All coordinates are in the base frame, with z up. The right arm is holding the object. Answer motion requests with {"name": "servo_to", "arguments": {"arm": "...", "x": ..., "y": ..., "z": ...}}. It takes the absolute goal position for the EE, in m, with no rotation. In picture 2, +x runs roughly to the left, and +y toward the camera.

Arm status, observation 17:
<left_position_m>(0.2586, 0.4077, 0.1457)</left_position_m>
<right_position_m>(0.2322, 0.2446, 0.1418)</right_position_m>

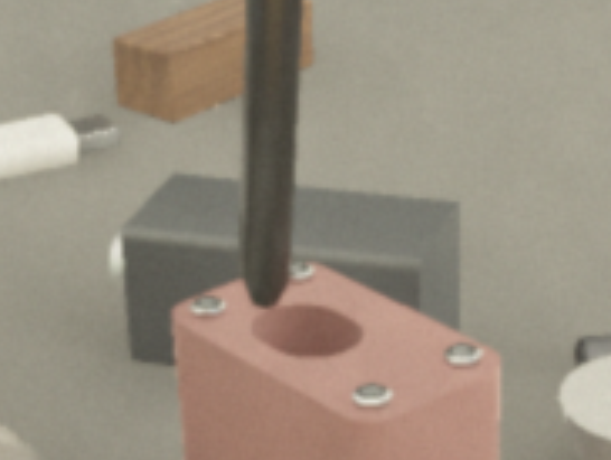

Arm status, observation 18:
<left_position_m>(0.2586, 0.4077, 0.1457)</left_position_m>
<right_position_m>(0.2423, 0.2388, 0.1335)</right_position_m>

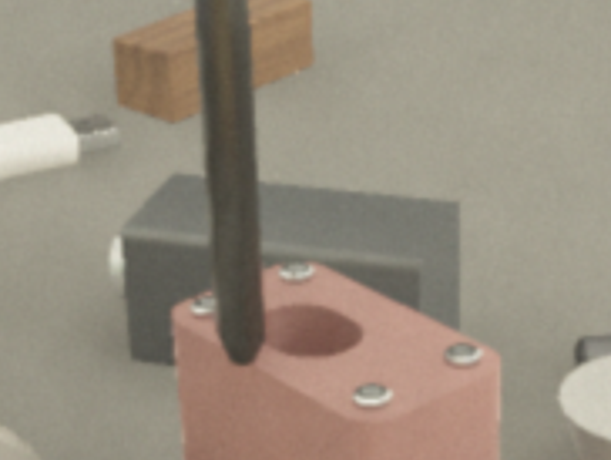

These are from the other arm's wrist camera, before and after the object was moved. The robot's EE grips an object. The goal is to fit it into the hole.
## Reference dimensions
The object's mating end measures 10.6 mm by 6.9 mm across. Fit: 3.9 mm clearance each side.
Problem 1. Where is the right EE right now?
(0.2423, 0.2388, 0.1335)
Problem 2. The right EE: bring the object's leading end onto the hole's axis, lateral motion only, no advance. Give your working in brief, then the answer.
Now at (0.2423, 0.2388, 0.1335)
Move by (-0.0095, -0.0078, 0.0000)
x: 0.2423 - 0.0095 = 0.2328
y: 0.2388 - 0.0078 = 0.2310
z: 0.1335 + 0.0000 = 0.1335
=> {"name": "servo_to", "arguments": {"arm": "right", "x": 0.2328, "y": 0.2310, "z": 0.1335}}
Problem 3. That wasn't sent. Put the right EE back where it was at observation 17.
{"name": "servo_to", "arguments": {"arm": "right", "x": 0.2322, "y": 0.2446, "z": 0.1418}}
